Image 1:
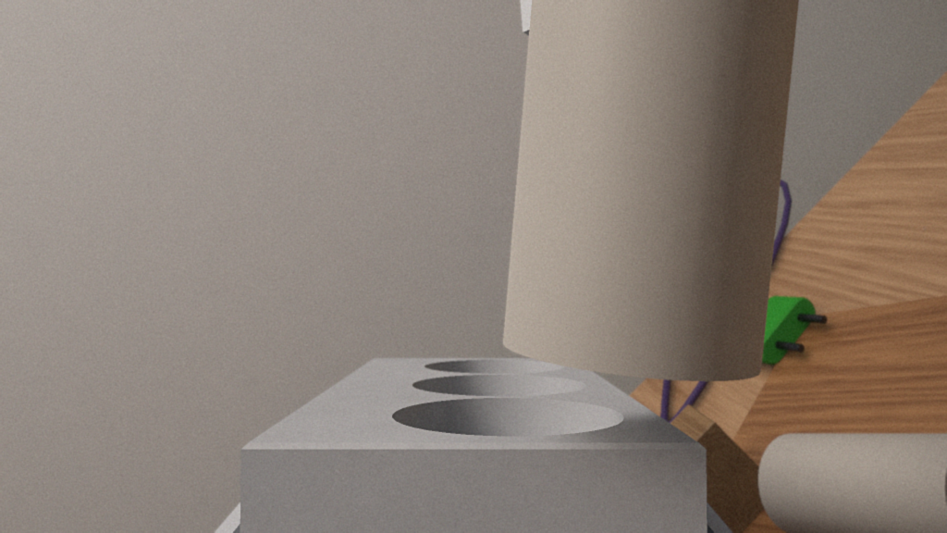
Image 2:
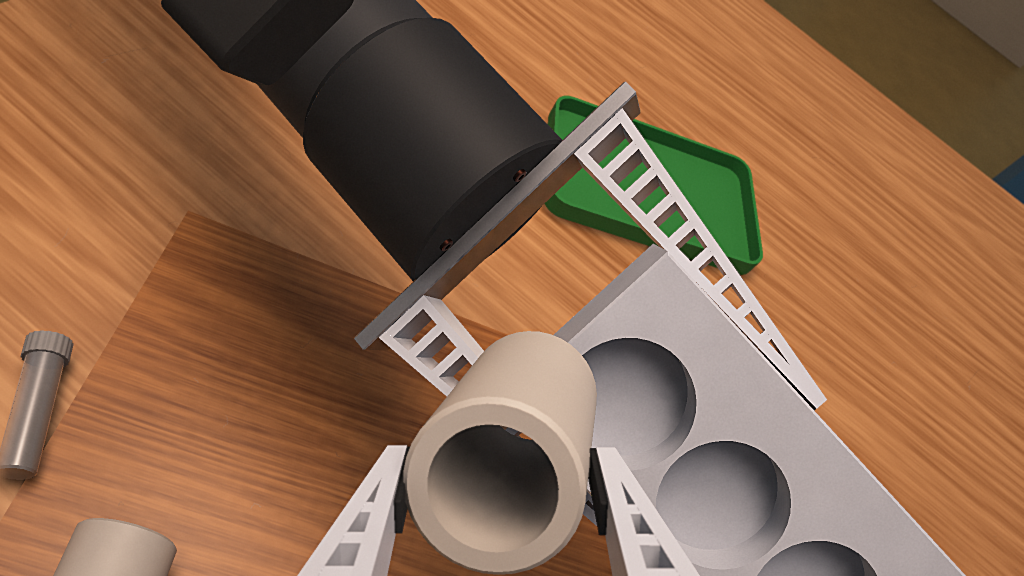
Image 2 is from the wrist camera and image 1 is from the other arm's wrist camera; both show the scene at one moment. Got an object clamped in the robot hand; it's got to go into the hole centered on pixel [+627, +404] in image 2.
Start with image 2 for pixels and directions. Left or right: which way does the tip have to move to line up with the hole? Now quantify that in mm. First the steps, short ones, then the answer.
Tip at (531, 394), hole at (627, 404)
Gap along the axis ≈ 12.9 mm
Pushed straight in, it lands at (531, 383)
Its miss has a component of 88.2 px left
Scale that way ≈ 3.31 px/mm
Offset = 88.2 / 3.31 = 26.6 mm
So: Right, 26.6 mm

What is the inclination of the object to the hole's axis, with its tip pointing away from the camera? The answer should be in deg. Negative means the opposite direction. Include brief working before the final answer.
Tip at (531, 394)
50 mm back along its center line: (507, 452)
If it were straight, that would be at (533, 453)
The difference has a component of 7.3 px toward the camera
At about 4.28 px/mm, that's 7.3 / 4.28 = 1.7 mm
Its back end leans asin(1.7 / 50) = 2° that way, so its tip points away from the camera
So: 2

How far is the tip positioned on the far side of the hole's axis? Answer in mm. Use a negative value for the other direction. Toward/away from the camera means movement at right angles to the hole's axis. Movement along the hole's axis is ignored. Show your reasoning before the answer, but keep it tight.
Image 2: tip at (531, 394), hole at (627, 404)
Image 1: tip at (627, 353), hole at (507, 414)
Let g be the gap along the axis, d the offset away from image 2's camera, and s the offset to the right in image 2
s ≈ -26.7 mm
In image 2 it looks -13.4 mm out along the axis: 0.3 g + 0.94 d + 0.17 s = -13.4
In image 1 it looks 8.9 mm out along the axis: 0.99 g + 0.14 d + 0.07 s = 8.9
Solving: g = 12.8 mm, d = -13.5 mm
So: -13.5
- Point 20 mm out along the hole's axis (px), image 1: (507, 303)
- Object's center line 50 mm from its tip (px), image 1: (659, 12)
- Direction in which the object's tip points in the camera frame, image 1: [-0.08, 1.00, 0.05]
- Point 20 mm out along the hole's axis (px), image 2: (636, 425)
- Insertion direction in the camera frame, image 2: [0.02, -0.14, 0.99]
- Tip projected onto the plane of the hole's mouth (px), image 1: (628, 441)

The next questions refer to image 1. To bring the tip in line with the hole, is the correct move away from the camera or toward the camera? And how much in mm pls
Away, 22.7 mm

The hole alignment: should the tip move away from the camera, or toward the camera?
Away
